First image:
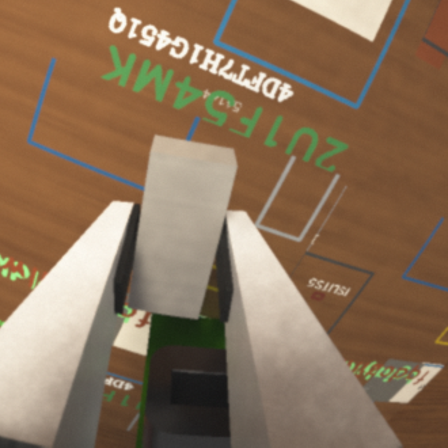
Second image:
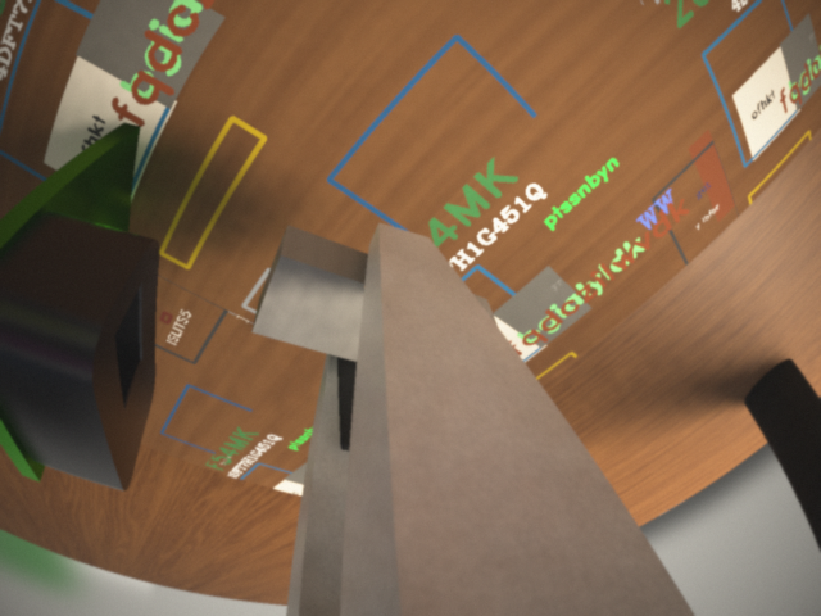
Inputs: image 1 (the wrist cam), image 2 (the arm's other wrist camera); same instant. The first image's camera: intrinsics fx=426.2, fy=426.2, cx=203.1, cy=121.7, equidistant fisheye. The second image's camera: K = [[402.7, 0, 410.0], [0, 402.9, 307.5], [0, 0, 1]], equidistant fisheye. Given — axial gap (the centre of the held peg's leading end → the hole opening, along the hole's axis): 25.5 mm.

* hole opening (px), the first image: [208, 389]
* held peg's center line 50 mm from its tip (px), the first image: [194, 151]
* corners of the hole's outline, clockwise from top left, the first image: [172, 370], [243, 374], [246, 407], [171, 403]
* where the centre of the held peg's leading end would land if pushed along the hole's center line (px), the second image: [152, 247]
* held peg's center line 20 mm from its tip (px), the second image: [356, 307]
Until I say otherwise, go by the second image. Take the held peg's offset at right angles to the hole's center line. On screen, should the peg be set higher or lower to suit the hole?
lower
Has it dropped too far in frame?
No
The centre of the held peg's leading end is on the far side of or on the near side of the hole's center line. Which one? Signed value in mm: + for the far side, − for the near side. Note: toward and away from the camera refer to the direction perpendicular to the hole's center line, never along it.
-3
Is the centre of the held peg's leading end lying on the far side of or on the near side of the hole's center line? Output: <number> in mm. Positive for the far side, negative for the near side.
-3
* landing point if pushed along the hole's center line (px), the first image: [157, 354]
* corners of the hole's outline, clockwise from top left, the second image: [141, 286], [141, 360], [124, 407], [116, 335]
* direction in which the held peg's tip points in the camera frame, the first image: [-0.19, 0.93, 0.30]
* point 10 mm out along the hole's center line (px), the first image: [213, 370]
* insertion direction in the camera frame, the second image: [-0.89, -0.25, -0.39]
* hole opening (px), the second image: [130, 349]
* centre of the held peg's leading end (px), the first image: [163, 301]
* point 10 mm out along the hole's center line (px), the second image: [174, 361]
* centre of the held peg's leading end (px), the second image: [268, 279]
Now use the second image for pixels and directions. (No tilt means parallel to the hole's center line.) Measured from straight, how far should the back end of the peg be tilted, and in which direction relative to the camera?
2°, toward the camera
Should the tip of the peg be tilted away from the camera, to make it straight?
Yes
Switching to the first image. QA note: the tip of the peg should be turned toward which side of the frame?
Right
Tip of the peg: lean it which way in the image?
Right
